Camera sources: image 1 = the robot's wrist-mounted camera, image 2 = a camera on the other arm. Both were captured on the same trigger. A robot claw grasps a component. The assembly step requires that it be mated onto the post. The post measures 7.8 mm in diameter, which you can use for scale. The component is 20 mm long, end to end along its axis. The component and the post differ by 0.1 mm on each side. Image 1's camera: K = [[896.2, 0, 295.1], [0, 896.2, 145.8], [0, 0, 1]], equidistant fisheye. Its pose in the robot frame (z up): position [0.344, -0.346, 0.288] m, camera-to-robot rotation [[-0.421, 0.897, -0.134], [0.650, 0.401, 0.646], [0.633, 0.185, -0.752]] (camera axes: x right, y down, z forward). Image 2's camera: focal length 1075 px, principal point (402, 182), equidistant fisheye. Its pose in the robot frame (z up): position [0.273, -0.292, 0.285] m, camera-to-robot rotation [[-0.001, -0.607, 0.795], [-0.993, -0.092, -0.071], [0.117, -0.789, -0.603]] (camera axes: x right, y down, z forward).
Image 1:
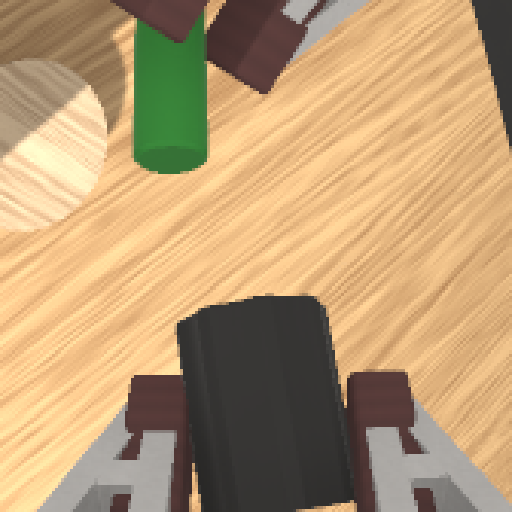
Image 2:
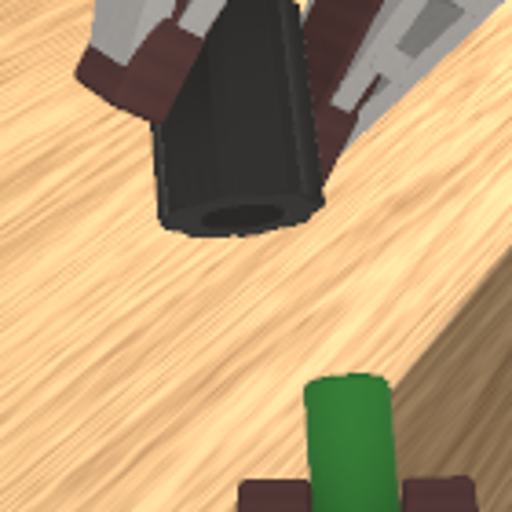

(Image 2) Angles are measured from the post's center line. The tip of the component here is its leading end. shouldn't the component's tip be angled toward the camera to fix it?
yes
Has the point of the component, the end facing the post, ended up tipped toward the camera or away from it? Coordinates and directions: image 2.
Away from it
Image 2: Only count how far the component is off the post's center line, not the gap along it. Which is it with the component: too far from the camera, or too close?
Too close to the camera, 2 mm.
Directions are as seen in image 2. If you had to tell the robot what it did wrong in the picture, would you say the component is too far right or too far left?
I'd say it's too far left.
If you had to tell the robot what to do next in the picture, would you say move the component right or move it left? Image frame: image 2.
I'd say move it right.
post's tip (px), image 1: (171, 160)
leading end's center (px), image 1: (250, 314)
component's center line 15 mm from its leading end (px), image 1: (274, 461)
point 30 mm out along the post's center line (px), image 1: (179, 460)
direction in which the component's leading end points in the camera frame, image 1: [-0.17, -0.90, 0.40]
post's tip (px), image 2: (346, 380)
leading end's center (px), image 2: (242, 217)
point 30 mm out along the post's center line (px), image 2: (327, 77)
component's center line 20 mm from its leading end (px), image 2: (222, 19)
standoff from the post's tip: 15 mm
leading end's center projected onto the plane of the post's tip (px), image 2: (249, 381)
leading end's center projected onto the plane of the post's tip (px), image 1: (243, 176)
